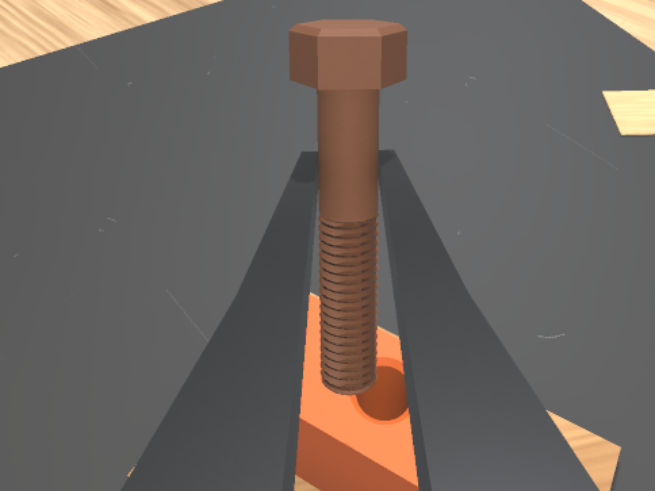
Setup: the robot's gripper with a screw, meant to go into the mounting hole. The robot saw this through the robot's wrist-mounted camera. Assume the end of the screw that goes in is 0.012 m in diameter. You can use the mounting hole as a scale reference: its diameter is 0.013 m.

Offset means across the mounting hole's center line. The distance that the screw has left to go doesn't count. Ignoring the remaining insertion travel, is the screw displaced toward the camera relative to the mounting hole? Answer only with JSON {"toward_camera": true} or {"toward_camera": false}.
{"toward_camera": true}
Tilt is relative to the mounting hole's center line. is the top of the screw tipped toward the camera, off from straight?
no
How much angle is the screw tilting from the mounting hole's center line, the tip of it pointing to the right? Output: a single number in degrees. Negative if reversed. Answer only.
0
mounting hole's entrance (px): (383, 389)
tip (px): (348, 378)
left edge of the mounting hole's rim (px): (355, 388)
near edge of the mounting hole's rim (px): (384, 418)
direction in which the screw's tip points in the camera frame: [0.00, 0.97, 0.25]
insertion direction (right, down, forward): [0.02, 0.71, 0.70]
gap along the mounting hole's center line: 16.1 mm
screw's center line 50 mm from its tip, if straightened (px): (344, 237)
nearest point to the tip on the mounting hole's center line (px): (385, 357)
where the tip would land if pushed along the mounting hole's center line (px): (349, 410)
